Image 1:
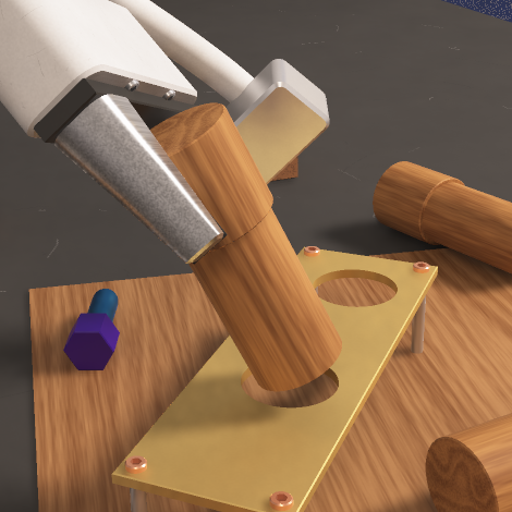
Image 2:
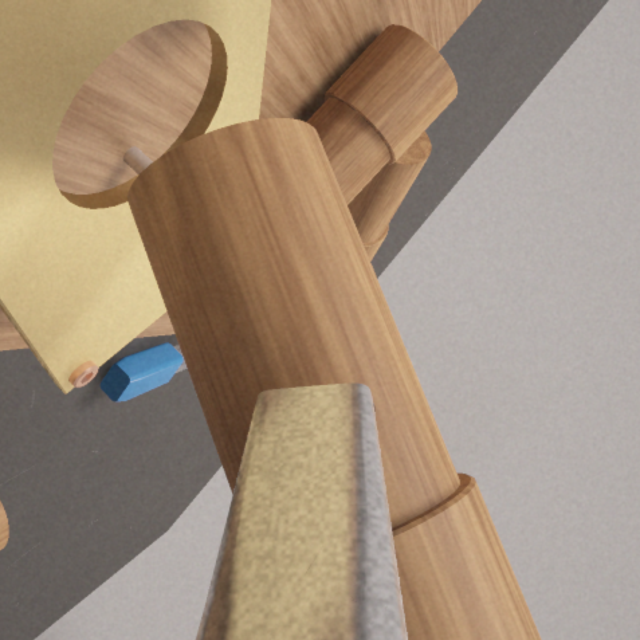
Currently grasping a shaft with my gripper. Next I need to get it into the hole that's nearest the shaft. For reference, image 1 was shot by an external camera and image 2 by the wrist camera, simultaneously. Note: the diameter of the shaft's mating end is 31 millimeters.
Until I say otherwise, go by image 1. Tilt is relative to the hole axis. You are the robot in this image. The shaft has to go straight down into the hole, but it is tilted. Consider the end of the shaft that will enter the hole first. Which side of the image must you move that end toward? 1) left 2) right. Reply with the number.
1
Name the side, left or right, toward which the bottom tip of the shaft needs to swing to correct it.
left
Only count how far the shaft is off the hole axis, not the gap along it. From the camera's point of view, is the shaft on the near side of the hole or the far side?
The near side.
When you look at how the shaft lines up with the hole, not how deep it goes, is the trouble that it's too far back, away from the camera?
No
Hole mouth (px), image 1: [289, 381]
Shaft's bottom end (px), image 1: [298, 360]
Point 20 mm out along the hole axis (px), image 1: [289, 329]
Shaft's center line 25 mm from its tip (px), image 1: [265, 300]
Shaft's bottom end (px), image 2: [225, 174]
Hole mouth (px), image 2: [147, 122]
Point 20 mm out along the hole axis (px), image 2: [241, 208]
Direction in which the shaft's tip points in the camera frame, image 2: [-0.36, -0.92, 0.14]
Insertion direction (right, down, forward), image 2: [-0.72, -0.67, 0.18]
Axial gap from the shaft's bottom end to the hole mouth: 11.9 mm
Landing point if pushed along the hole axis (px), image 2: [173, 126]
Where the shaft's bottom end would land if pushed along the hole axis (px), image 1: [298, 391]
